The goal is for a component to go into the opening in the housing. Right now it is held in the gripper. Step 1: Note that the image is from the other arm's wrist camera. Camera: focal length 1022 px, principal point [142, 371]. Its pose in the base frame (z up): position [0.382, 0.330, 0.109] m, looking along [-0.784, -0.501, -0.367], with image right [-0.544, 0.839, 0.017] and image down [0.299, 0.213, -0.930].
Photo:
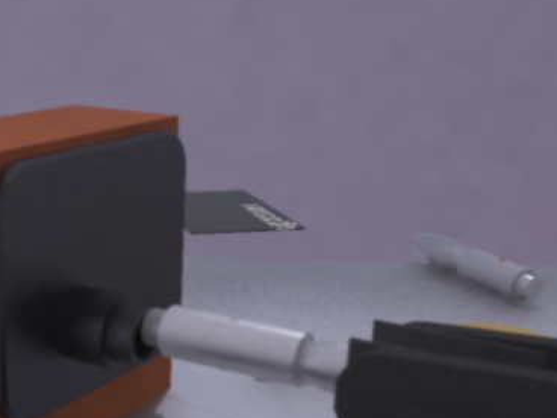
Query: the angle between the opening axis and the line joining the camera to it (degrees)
60°

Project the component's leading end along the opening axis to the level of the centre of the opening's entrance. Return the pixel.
[150, 326]

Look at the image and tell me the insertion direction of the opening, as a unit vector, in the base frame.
[0.00, -1.00, 0.00]

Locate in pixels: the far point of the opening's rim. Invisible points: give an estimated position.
[156, 340]

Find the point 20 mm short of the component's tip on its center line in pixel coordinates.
[232, 344]

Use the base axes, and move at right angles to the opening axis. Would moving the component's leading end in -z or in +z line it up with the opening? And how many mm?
-z, 2 mm

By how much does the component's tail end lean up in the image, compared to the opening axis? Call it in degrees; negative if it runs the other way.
0

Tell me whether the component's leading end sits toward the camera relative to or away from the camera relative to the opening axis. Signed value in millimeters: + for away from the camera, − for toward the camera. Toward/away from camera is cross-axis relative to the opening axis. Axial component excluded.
1

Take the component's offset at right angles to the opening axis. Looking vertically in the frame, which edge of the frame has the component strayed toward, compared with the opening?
The top edge

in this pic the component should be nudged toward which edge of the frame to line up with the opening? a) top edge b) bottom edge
b

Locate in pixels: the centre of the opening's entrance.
[146, 338]

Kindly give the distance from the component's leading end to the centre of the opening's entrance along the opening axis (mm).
0 mm

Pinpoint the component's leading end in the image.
[151, 326]

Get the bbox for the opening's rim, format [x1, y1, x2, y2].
[134, 317, 157, 359]

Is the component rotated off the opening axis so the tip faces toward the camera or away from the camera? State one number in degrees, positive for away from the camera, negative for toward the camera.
0

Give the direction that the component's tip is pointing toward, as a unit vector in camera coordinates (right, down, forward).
[-0.84, -0.21, 0.50]
